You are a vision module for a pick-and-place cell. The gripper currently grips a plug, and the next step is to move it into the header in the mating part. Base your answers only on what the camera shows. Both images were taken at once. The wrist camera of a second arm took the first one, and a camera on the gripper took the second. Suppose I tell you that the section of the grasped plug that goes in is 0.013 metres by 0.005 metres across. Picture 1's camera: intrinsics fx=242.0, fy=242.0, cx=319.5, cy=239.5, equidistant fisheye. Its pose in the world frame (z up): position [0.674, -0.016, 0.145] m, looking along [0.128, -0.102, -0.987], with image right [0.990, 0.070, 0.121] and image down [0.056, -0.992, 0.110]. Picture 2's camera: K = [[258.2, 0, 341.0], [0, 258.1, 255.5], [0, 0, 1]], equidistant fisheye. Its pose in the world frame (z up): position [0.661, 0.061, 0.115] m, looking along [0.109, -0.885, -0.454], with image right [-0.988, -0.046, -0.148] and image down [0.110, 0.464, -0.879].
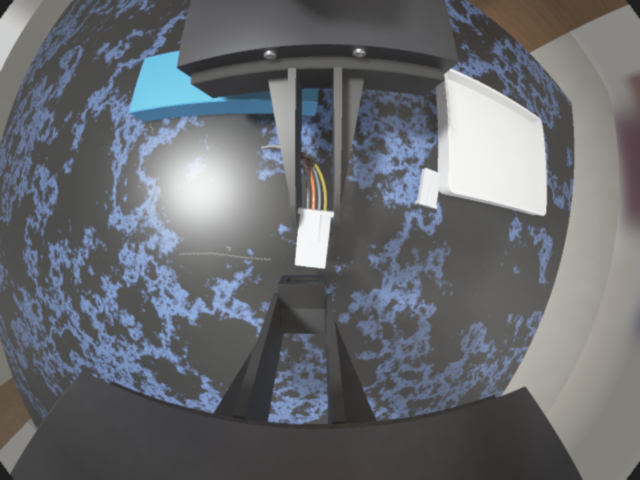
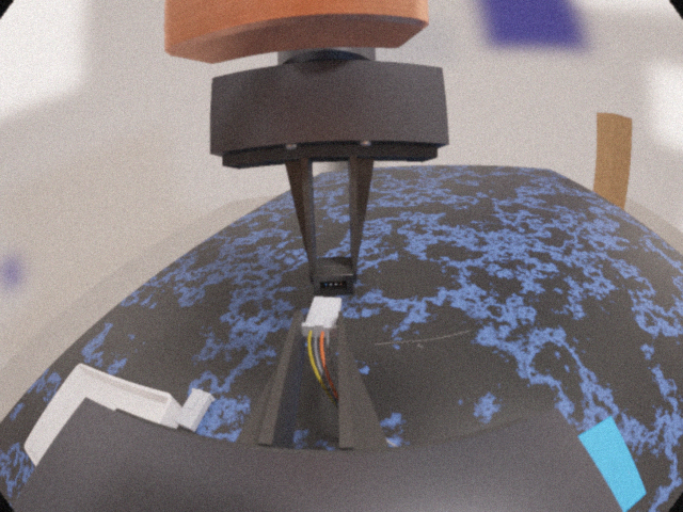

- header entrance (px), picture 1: [302, 279]
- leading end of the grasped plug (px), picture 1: [310, 265]
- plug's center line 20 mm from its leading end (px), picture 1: [315, 220]
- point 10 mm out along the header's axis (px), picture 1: [302, 256]
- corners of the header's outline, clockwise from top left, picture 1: [288, 277], [318, 277], [318, 281], [286, 281]
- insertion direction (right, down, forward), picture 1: [0.00, 0.98, 0.20]
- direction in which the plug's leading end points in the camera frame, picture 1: [-0.11, 0.97, 0.21]
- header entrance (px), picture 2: [333, 285]
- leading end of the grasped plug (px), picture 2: [327, 301]
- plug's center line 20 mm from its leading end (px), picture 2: [321, 325]
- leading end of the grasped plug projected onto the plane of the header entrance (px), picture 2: [327, 297]
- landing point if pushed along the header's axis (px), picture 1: [310, 274]
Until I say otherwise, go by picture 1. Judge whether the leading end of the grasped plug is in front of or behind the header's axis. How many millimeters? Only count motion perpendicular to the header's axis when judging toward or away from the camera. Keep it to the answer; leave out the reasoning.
behind, 6.2 mm
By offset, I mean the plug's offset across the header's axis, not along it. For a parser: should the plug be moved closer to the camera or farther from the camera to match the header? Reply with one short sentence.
It should be moved closer to the camera.
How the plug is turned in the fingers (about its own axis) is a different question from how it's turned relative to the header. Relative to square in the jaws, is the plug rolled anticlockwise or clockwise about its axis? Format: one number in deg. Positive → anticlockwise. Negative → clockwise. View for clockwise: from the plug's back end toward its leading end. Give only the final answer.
0
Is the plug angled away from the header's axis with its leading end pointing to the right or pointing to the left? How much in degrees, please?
left, 6°
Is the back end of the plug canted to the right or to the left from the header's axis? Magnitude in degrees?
right, 6°
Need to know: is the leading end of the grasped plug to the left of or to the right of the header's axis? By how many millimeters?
right, 3.4 mm
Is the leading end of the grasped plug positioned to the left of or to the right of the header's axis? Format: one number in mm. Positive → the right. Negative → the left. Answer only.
3.4
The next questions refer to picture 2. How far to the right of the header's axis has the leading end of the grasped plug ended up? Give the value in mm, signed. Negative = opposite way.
-2.5
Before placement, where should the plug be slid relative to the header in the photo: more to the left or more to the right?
It should be slid more to the right.
